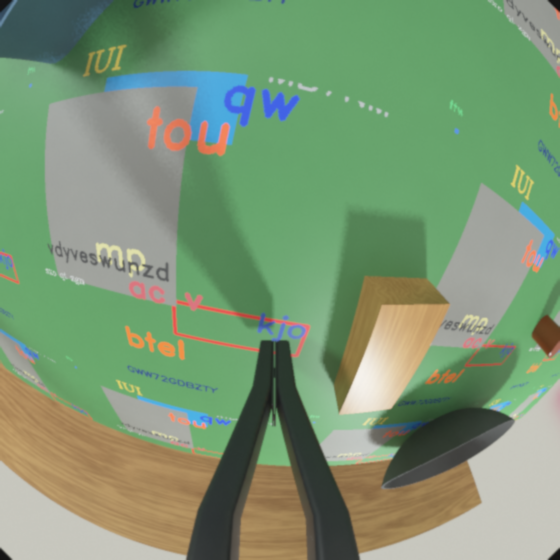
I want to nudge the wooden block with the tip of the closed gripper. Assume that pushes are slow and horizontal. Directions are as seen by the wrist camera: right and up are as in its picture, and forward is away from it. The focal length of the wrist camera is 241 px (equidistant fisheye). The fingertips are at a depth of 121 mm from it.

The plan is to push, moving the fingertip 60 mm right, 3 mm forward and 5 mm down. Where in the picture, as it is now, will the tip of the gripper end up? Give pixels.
(379, 356)

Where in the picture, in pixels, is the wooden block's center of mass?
(382, 355)

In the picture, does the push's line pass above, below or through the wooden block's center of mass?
Through it

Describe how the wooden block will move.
It slides along with almost no turn.

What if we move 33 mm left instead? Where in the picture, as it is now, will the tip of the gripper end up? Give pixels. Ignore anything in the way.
(213, 352)
